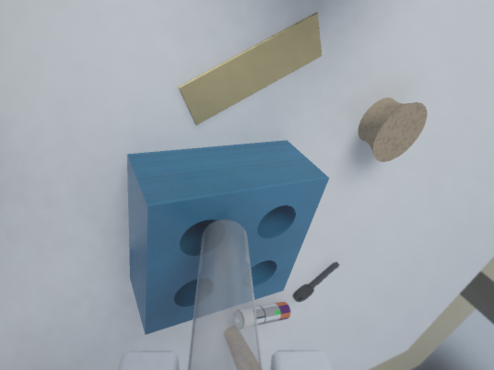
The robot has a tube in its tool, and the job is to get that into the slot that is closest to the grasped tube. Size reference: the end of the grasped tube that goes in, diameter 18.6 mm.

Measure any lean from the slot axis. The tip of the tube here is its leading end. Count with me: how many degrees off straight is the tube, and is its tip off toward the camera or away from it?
23 degrees, away from the camera.

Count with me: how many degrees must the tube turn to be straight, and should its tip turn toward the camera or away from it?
23 degrees, toward the camera.

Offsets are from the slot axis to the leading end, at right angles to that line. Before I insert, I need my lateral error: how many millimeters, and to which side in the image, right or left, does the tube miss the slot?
7.9 mm, right

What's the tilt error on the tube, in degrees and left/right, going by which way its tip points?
17° right
